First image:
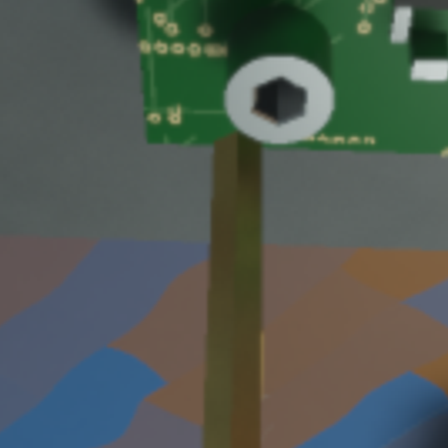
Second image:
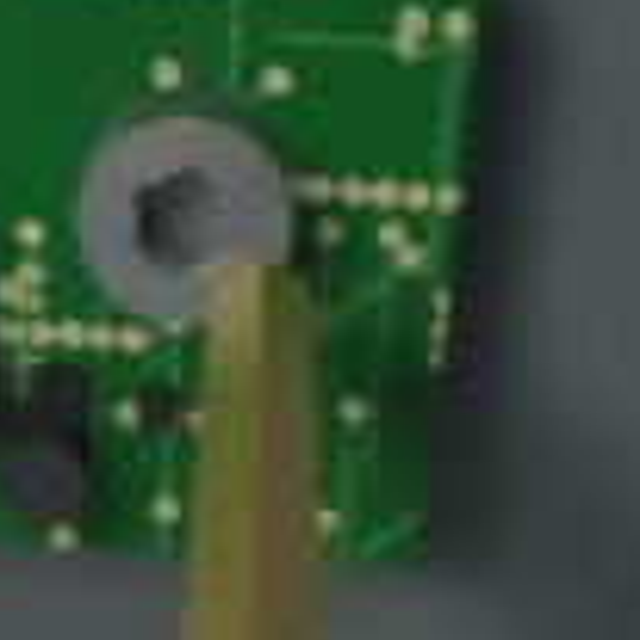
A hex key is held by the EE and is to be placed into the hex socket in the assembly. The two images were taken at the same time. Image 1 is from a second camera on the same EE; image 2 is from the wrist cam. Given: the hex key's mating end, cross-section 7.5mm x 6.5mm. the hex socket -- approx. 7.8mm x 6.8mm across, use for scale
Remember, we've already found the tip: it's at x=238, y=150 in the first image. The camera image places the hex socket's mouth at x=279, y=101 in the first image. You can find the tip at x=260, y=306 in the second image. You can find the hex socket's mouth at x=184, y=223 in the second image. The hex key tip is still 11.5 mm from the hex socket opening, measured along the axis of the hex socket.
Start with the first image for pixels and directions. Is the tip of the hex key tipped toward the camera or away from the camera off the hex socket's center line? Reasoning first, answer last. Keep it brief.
If it were straight, the hex key would be seen about 44° from end-on
It's seen about 41° from end-on
Its rear end leans 44 - 41 = 3° toward the camera, so its tip points away from the camera
Answer: away
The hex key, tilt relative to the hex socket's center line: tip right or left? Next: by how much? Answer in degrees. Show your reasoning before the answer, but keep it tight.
Tip at x=238, y=150
30 mm back along its center line: x=234, y=323
If it were straight, that would be at x=234, y=332
The difference has a component of 1.0 px right
At about 8.24 px/mm, that's 1.0 / 8.24 = 0.1 mm
Its rear end leans asin(0.1 / 30) = 0° that way
Answer: 0°
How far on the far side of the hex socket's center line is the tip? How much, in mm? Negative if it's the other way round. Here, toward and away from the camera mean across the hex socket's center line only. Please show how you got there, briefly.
The first image: tip at x=238, y=150, hex socket at x=279, y=101
The second image: tip at x=260, y=306, hex socket at x=184, y=223
Let g be the gap along the axis, d the offset away from the first image's camera, and s the offset to the right in the first image
s ≈ -5.4 mm
In the first image it looks 6.1 mm out along the axis: 0.67 g + 0.75 d + 0.02 s = 6.1
In the second image it looks 4.7 mm out along the axis: 0.29 g - 0.95 d + 0.08 s = 4.7
Solving: g = 11.4 mm, d = -1.9 mm
Answer: -1.9
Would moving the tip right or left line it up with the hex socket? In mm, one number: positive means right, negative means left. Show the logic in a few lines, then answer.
Tip at x=238, y=150, hex socket at x=279, y=101
Gap along the axis ≈ 11.5 mm
Pushed straight in, it lands at x=240, y=89
Its miss has a component of 39.3 px left
Scale that way ≈ 7.22 px/mm
Offset = 39.3 / 7.22 = 5.4 mm
Answer: 5.4
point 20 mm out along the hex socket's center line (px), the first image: x=278, y=211
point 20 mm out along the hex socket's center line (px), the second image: x=173, y=316
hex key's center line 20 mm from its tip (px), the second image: x=257, y=435
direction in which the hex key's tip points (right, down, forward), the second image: [0.02, -0.50, 0.87]
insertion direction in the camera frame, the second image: [0.02, -0.45, 0.89]
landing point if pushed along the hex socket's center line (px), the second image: x=261, y=253
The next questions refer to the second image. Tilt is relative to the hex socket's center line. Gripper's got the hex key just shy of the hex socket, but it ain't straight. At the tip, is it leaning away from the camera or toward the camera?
Toward
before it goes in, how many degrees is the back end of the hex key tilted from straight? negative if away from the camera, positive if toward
-3°
